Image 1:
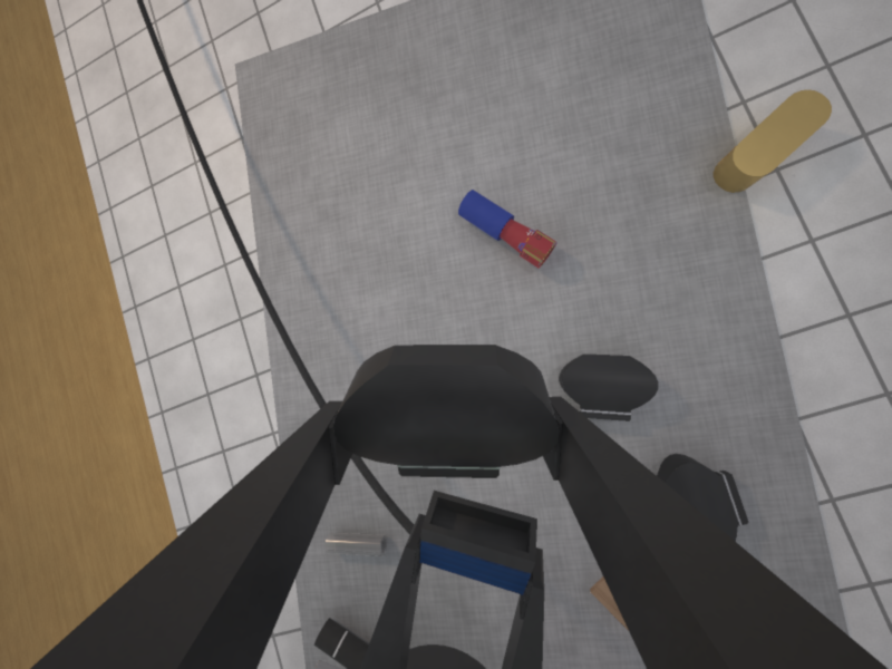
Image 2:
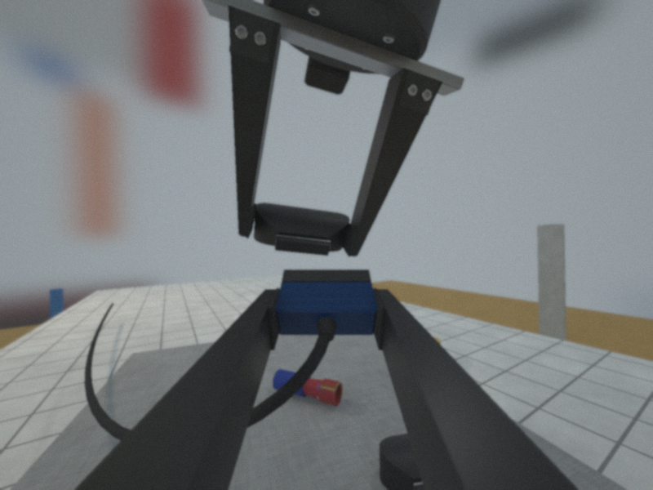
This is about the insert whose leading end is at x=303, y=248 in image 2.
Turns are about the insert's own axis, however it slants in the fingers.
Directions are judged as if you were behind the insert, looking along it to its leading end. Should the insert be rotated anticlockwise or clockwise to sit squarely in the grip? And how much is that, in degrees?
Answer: anticlockwise, 4.0 degrees
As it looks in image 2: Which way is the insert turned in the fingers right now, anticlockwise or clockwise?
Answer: anticlockwise
